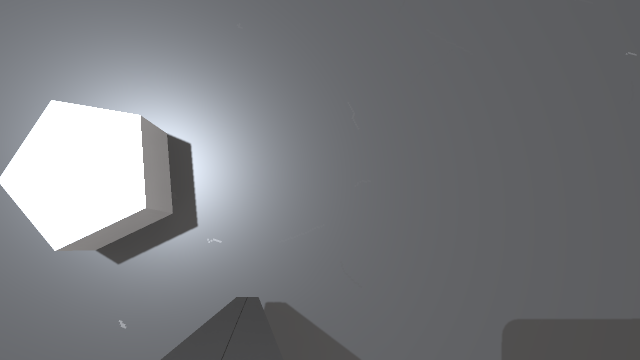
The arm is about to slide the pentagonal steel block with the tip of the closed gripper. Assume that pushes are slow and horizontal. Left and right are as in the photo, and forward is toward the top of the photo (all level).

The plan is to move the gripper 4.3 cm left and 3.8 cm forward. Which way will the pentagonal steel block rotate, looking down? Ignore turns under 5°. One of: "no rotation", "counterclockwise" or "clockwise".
counterclockwise
